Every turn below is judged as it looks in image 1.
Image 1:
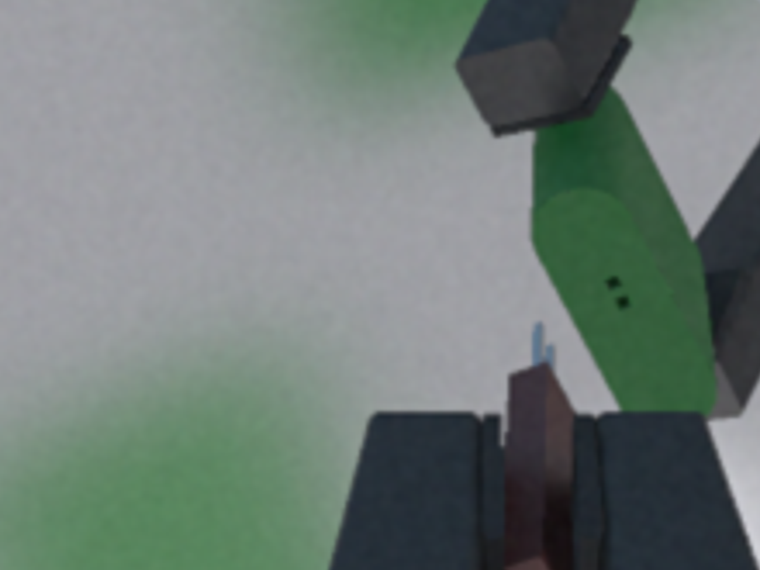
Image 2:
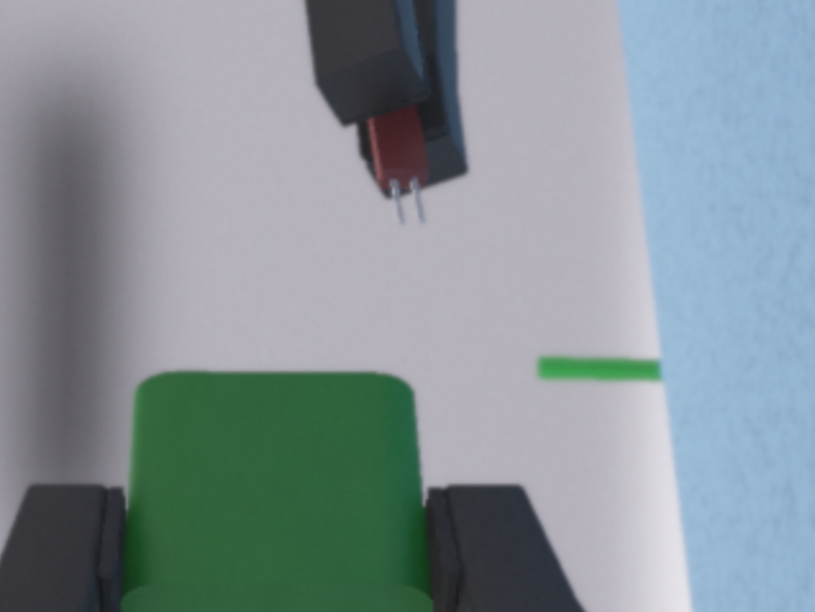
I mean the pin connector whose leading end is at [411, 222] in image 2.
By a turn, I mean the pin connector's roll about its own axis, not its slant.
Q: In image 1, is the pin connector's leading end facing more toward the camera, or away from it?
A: Away
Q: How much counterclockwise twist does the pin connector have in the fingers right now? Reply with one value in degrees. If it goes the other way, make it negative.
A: 25
